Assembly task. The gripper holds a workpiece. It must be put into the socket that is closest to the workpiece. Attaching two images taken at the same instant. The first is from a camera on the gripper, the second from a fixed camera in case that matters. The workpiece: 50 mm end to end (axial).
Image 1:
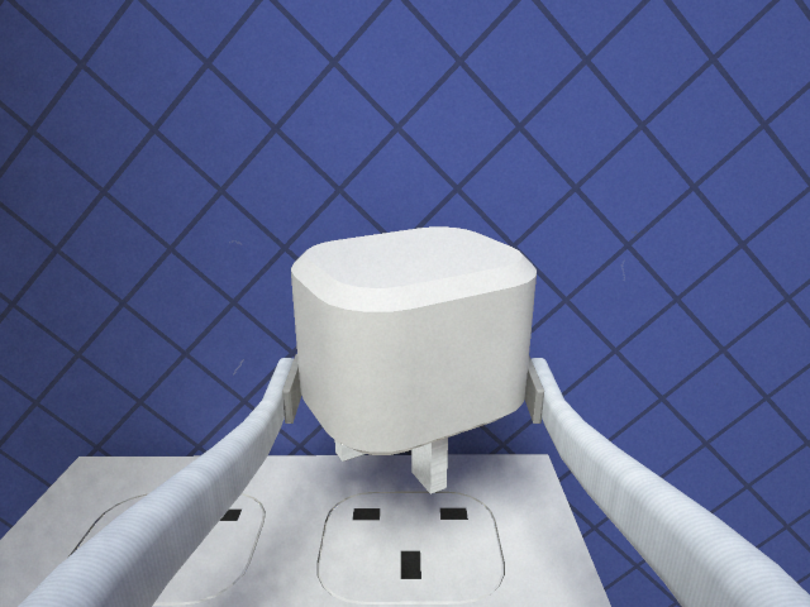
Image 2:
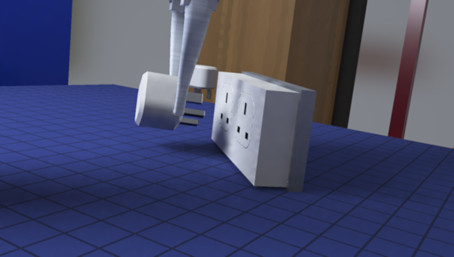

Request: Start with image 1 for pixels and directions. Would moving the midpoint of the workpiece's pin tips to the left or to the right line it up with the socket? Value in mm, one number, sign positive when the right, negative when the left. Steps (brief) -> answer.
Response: Tip at (412, 462), socket at (410, 540)
Gap along the axis ≈ 19.8 mm
Pushed straight in, it lands at (412, 533)
Its miss has a component of 1.8 px to the right
Scale that way ≈ 4.19 px/mm
Offset = 1.8 / 4.19 = 0.4 mm
Answer: -0.4
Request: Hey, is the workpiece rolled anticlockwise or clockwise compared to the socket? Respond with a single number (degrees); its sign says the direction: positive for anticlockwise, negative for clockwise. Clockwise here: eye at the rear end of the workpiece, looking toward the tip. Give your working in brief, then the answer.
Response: Across its tip, its midline runs from (355, 482) to (463, 444)
Matched to the socket, that would run from (350, 462) to (473, 462)
So it's rolled about 29° anticlockwise
Answer: 29
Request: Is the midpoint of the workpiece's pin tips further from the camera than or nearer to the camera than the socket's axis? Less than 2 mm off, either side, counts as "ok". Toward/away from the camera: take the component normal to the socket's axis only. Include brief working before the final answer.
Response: Image 1: tip at (412, 462), socket at (410, 540)
Image 2: tip at (201, 108), socket at (225, 106)
Let g be the gap along the axis, d the offset away from image 1's camera, and s the offset to the right in image 1
s ≈ 0.4 mm
In image 1 it looks 16.6 mm out along the axis: 0.75 g + 0.66 d = 16.6
In image 2 it looks 2.4 mm across the axis (down is positive): 0.99 d - 0.14 s = 2.4
Solving: g = 20.0 mm, d = 2.5 mm
Answer: further
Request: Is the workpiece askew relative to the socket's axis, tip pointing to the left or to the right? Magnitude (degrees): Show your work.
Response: Tip at (412, 462)
50 mm back along its center line: (413, 254)
If it were straight, that would be at (411, 250)
The difference has a component of 1.7 px to the right
At about 5.01 px/mm, that's 1.7 / 5.01 = 0.3 mm
Its rear end leans asin(0.3 / 50) = 0° that way
Answer: 0 deg
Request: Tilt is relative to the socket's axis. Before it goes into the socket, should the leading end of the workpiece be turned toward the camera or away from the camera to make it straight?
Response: toward
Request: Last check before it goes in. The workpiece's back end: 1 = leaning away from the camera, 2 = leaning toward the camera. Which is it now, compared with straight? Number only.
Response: 2
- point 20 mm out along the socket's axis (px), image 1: (410, 468)
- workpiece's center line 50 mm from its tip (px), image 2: (139, 98)
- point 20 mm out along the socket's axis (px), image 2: (201, 105)
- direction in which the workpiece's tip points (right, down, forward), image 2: [0.96, 0.13, 0.25]
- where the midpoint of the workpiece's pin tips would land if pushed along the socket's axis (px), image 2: (225, 109)
